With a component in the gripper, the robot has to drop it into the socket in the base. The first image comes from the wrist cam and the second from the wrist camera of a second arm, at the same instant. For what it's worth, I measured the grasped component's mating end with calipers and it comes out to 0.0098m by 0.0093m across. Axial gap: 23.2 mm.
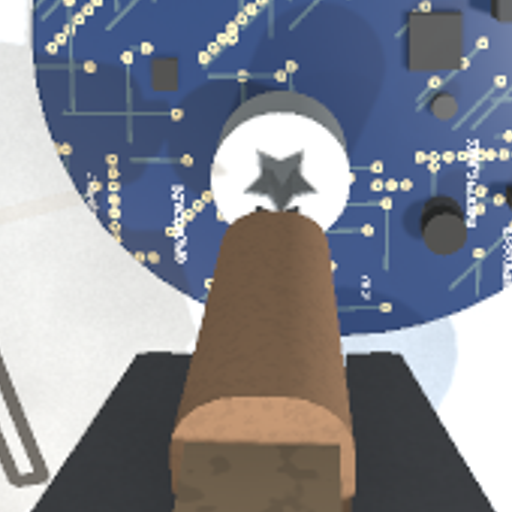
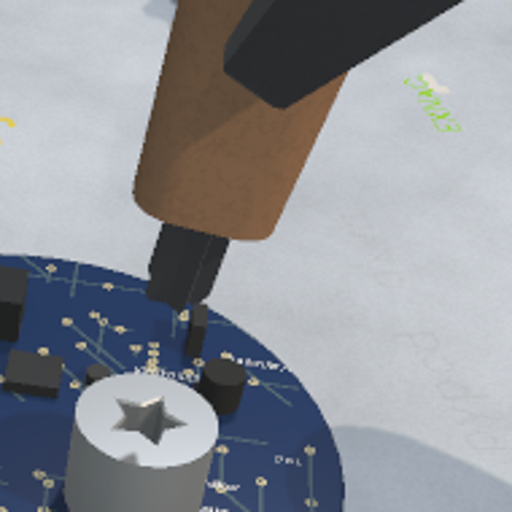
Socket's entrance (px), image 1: [280, 180]
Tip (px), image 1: [278, 228]
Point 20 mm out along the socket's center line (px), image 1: [278, 220]
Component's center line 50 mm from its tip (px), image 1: [266, 439]
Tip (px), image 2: [171, 295]
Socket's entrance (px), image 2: [146, 418]
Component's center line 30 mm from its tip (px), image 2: [236, 110]
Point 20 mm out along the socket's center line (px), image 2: [167, 313]
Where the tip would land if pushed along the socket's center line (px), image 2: [147, 418]
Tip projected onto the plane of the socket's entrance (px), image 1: [280, 181]
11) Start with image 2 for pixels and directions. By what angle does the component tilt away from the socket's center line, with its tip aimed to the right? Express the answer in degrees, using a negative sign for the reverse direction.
-7
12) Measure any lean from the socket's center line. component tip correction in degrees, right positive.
7
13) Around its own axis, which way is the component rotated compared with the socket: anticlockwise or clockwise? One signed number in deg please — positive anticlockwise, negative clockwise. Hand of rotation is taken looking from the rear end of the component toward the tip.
0
